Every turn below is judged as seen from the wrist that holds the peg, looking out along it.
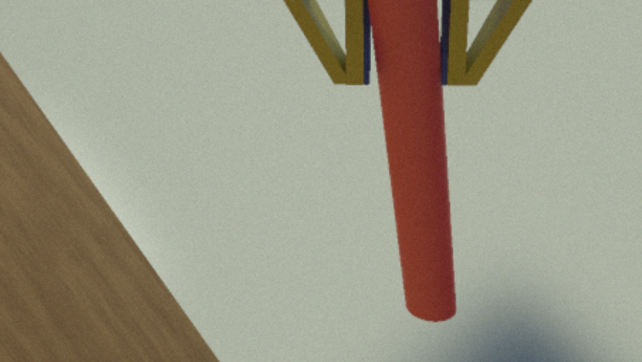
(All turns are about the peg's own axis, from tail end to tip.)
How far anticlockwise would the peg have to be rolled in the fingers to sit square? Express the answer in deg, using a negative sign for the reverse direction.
18

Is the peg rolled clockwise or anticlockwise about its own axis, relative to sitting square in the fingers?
Clockwise
